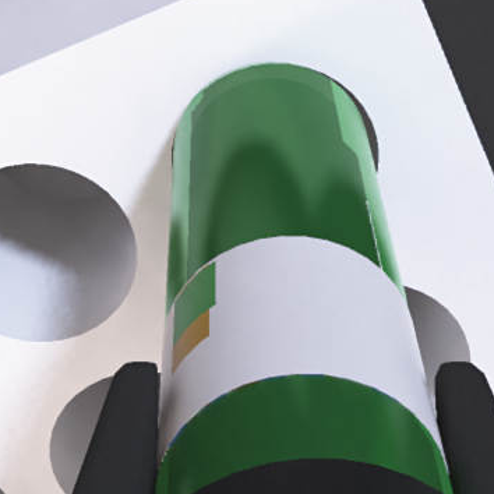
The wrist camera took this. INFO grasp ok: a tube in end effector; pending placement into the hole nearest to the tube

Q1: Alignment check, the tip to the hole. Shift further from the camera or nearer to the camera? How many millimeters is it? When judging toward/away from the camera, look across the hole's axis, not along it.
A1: 1.6 mm further

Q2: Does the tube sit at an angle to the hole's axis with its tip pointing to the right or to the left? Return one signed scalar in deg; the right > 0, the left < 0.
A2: 0
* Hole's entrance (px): (275, 159)
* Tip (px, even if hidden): (270, 148)
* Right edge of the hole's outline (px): (378, 150)
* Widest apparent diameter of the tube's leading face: 174 px
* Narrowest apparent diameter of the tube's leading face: 157 px
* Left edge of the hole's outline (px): (172, 169)
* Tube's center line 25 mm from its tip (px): (280, 255)
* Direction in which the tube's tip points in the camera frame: [0.00, -0.37, 0.93]

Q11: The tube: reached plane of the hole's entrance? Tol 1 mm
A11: Yes
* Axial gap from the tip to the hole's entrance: 0.2 mm
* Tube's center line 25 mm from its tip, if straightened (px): (280, 255)
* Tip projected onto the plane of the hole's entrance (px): (270, 147)
